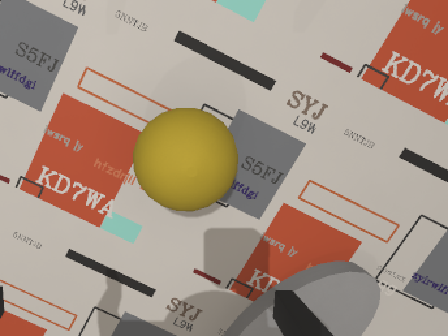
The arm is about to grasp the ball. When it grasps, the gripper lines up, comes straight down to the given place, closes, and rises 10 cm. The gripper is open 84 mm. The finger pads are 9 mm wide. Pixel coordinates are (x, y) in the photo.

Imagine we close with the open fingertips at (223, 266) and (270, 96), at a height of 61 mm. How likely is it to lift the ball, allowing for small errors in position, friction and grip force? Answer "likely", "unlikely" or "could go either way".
unlikely
